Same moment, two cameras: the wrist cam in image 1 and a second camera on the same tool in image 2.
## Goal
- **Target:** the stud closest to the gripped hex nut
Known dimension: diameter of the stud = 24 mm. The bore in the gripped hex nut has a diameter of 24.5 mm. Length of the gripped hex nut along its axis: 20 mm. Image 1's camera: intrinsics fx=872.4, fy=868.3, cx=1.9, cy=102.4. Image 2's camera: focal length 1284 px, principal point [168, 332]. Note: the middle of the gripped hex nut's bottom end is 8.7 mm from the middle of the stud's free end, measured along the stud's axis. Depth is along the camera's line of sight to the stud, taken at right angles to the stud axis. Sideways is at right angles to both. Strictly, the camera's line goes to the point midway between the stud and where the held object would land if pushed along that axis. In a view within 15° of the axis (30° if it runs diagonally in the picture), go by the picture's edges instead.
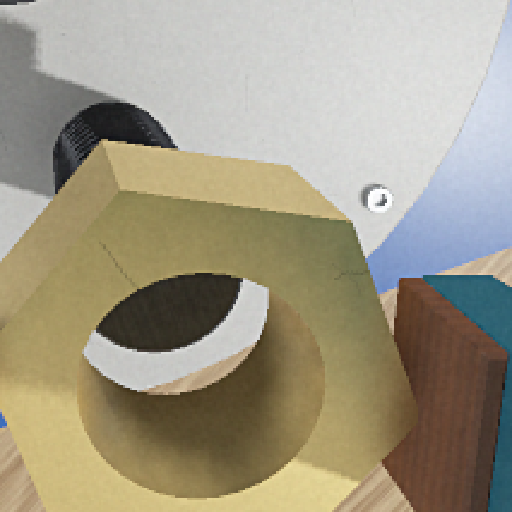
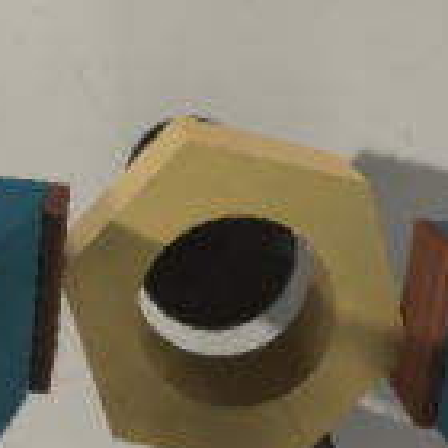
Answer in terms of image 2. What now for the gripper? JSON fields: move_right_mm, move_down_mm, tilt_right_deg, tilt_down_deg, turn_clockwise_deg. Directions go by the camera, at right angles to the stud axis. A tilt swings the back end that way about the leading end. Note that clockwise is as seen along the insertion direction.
{"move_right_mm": 0.0, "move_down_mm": 0.0, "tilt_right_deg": 0, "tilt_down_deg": 0, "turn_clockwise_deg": 0}
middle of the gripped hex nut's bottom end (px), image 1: [166, 302]
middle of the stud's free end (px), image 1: [156, 274]
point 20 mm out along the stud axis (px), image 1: [183, 346]
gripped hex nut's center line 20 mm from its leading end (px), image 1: [199, 386]
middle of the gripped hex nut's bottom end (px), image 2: [221, 270]
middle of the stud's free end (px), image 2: [215, 255]
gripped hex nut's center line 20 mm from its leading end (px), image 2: [237, 313]
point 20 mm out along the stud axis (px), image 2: [230, 293]
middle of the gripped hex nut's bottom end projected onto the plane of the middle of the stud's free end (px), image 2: [216, 255]
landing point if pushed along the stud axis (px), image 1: [156, 274]
